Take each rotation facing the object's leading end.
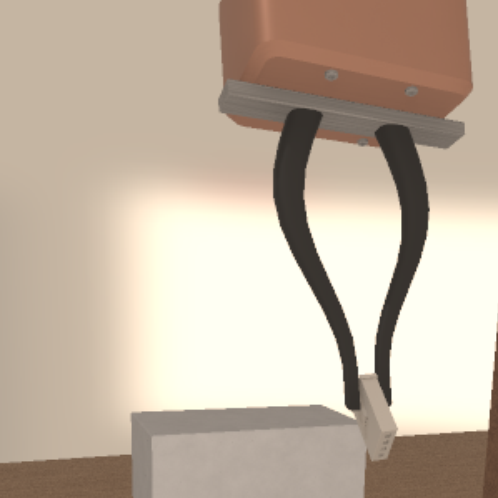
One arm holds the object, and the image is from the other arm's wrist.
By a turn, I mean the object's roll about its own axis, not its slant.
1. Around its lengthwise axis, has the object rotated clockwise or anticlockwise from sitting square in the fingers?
anticlockwise
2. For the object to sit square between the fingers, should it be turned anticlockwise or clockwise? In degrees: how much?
clockwise, 8°
